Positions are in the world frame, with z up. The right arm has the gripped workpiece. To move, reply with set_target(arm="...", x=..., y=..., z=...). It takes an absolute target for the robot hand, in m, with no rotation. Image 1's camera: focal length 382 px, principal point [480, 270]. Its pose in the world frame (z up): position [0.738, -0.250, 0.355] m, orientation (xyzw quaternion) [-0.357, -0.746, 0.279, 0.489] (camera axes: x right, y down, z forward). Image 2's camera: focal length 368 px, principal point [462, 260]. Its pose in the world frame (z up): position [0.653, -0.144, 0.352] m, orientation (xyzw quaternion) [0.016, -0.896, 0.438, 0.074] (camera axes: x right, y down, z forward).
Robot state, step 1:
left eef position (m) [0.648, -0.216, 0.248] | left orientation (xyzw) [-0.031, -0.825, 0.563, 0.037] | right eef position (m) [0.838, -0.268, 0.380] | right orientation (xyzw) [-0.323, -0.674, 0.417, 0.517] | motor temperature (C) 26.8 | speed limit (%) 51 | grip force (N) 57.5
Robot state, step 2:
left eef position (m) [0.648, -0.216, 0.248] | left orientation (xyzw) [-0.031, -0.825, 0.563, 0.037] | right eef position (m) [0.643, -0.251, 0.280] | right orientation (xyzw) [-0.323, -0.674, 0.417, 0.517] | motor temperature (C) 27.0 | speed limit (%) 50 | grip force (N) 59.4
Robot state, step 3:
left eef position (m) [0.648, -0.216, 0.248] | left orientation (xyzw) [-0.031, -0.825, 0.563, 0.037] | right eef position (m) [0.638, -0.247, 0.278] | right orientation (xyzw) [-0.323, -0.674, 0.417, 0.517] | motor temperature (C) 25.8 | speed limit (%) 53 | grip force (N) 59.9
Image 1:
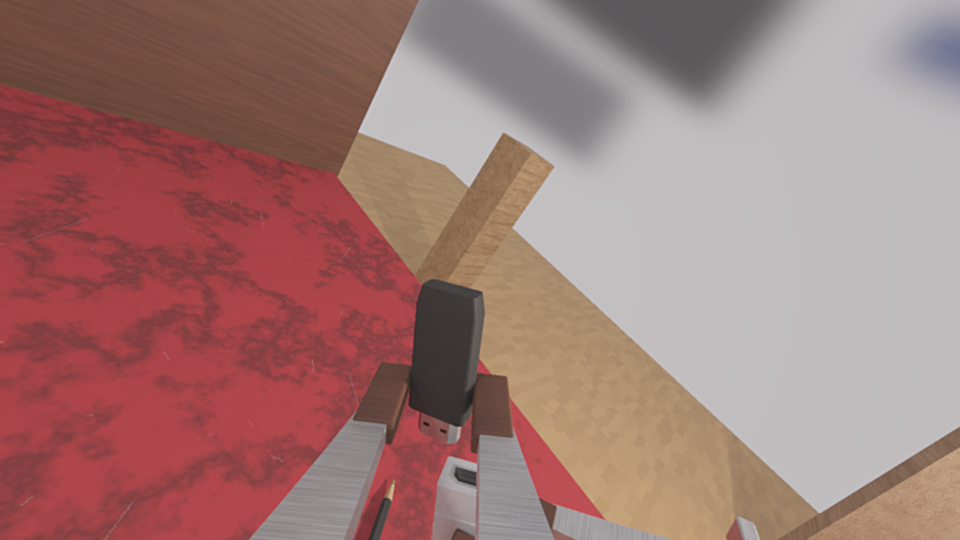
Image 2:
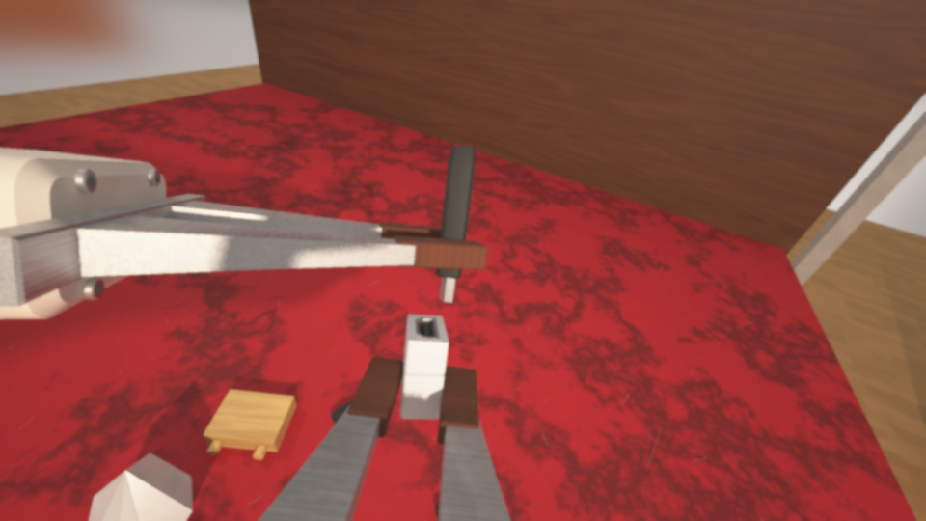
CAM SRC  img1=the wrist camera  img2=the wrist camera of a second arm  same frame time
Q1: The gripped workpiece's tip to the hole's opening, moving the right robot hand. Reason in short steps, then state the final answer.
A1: Now at [0.638, -0.247, 0.278]
Move by [0.007, 0.017, 0.002]
x: 0.638 + 0.007 = 0.645
y: -0.247 + 0.017 = -0.230
z: 0.278 + 0.002 = 0.280
Answer: set_target(arm="right", x=0.645, y=-0.230, z=0.280)

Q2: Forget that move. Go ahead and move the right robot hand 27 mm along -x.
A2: set_target(arm="right", x=0.611, y=-0.247, z=0.278)
